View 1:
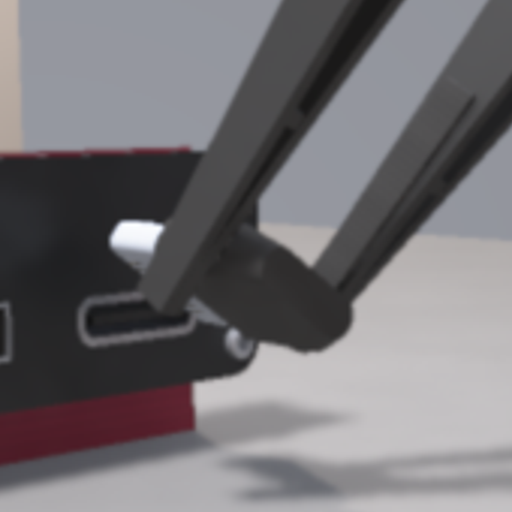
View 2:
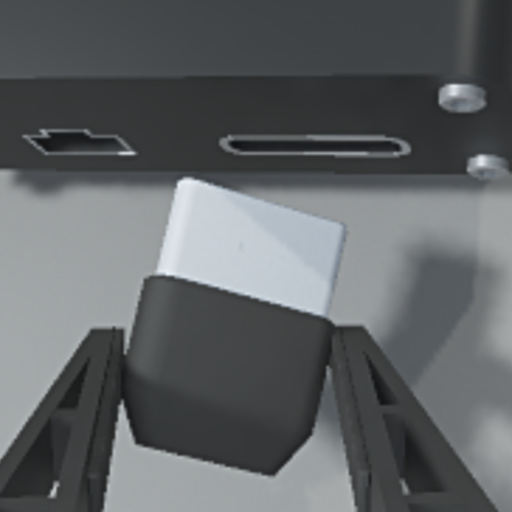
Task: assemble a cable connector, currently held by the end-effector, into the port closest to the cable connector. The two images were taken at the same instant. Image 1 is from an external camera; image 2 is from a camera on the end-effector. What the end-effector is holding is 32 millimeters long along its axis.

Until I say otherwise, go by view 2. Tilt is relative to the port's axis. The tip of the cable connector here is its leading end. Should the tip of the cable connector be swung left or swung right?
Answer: It should be swung left.
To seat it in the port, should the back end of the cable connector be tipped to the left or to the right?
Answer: right
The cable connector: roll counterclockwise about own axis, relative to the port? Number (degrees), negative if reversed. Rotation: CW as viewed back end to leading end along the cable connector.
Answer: -36.0
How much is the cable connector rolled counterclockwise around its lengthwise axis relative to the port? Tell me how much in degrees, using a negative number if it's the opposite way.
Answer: -36.0
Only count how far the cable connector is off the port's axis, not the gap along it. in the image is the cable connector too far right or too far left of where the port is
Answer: too far left
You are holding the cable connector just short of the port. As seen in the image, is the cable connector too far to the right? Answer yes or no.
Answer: No
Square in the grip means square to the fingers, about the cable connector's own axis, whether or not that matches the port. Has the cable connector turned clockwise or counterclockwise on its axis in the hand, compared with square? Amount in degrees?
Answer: 19.3 deg clockwise
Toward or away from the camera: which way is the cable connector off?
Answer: Toward the camera
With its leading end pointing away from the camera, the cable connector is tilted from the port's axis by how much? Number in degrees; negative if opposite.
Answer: -4.3
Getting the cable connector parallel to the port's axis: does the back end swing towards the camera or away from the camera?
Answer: Towards
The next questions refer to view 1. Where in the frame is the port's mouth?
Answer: (139, 316)
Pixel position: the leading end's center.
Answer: (165, 272)
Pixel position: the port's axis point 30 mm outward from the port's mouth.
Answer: (288, 329)
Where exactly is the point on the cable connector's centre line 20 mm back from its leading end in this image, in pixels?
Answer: (251, 285)
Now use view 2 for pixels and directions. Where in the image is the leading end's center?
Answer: (264, 203)
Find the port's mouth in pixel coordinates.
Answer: (313, 146)
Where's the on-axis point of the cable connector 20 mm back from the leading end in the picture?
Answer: (227, 364)
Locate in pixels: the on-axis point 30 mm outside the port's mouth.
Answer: (292, 381)
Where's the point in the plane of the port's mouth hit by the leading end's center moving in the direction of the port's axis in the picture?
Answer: (271, 127)
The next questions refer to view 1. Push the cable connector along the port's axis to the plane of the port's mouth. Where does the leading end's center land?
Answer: (120, 270)
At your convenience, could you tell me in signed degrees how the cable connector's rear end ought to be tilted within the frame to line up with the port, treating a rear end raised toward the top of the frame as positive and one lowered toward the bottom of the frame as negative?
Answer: +3.3°
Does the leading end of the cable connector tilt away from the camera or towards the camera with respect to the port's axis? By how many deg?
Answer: 8.0 deg away
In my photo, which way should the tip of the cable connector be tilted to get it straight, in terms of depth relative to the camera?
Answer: Toward the camera
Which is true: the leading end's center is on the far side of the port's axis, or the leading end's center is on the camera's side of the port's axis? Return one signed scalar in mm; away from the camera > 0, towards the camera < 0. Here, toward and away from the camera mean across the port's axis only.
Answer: -5
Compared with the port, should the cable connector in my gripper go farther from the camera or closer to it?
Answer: It should go farther from the camera.
